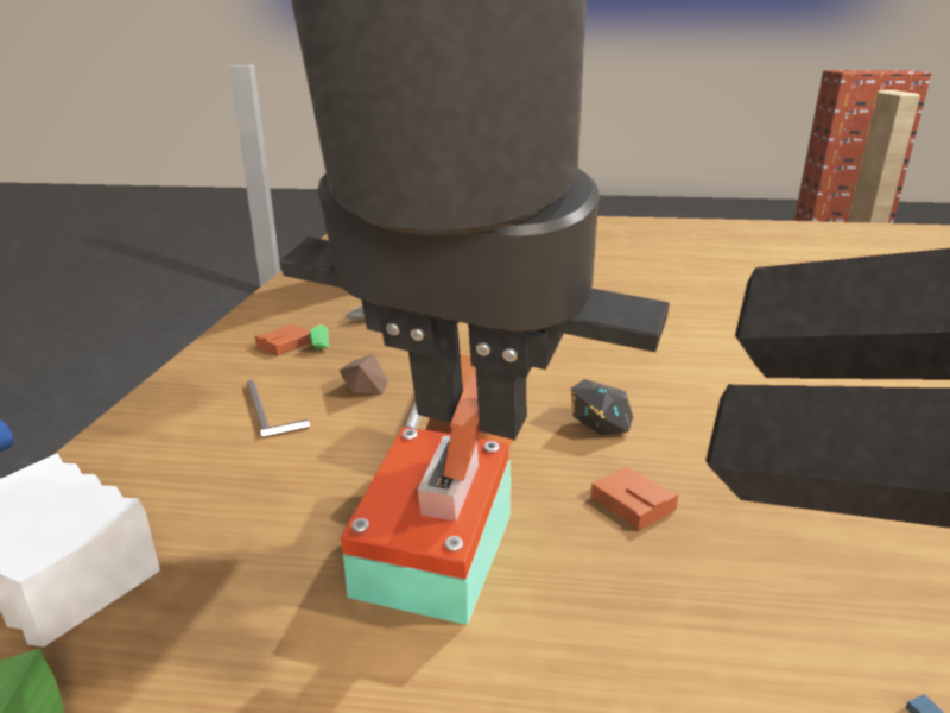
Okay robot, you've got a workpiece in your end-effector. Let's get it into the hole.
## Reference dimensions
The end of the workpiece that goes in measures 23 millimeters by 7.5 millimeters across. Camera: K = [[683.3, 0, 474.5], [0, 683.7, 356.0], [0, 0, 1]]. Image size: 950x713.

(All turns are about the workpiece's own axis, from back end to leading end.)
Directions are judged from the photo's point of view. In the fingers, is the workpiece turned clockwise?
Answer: no

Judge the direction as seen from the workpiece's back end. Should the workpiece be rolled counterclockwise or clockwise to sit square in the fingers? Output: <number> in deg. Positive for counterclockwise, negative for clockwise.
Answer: -8.3
